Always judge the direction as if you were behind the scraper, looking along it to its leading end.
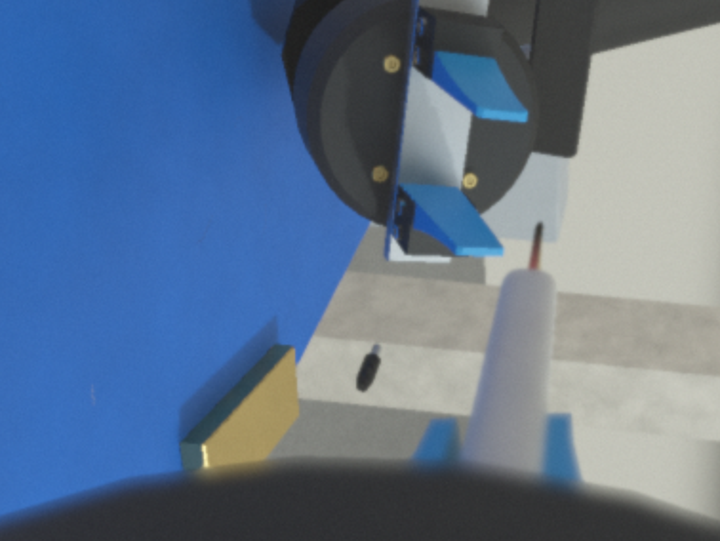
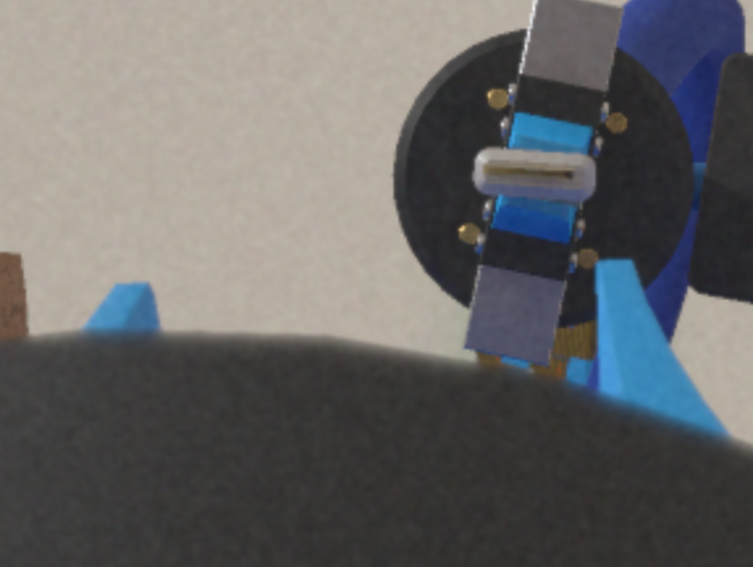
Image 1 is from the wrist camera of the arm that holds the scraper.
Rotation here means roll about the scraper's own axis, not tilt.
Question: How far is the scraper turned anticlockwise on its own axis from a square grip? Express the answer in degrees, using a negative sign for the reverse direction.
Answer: -8

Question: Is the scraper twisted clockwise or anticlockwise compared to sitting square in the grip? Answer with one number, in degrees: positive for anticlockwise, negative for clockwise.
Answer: -8

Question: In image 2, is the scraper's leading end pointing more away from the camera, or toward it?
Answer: Toward
